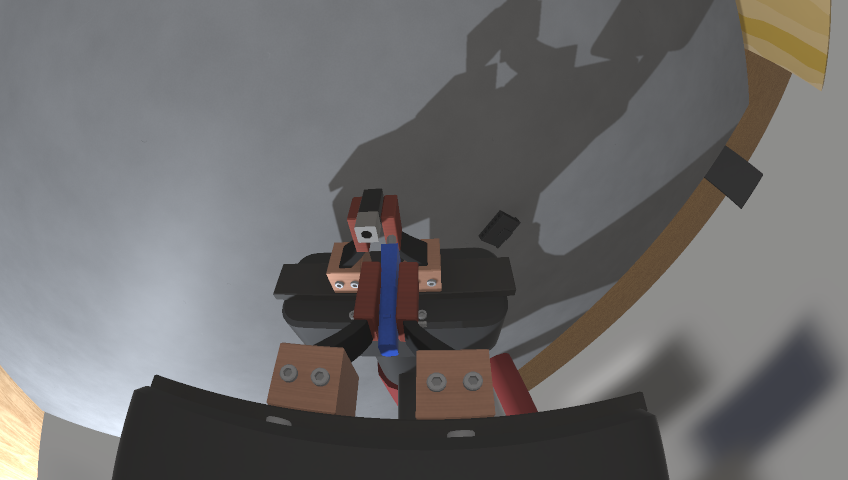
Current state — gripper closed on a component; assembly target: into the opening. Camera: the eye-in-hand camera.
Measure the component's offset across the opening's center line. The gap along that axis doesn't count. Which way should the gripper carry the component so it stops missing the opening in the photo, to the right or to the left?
It should carry it to the left.
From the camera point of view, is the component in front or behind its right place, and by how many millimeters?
In front, 2.4 mm
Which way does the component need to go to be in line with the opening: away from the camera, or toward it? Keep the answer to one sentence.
It needs to go away from the camera.
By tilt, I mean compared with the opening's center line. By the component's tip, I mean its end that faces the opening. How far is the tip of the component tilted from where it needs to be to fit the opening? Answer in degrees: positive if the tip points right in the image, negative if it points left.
-3°
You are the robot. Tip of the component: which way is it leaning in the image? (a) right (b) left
b
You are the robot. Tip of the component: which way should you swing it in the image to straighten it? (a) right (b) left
a
